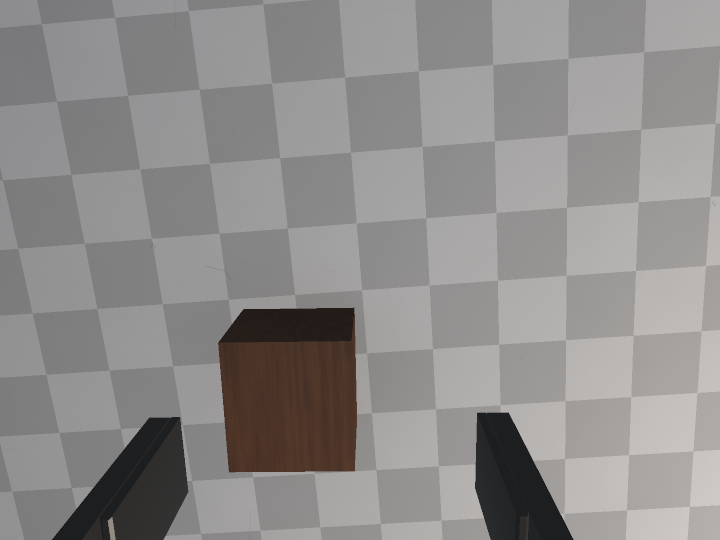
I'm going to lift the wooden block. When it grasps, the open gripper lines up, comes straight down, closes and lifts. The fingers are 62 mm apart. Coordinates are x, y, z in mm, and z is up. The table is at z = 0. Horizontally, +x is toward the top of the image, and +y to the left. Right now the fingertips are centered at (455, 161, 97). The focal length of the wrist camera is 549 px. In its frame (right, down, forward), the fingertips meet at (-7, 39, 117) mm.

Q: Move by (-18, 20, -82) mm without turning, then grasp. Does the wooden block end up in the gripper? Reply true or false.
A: true
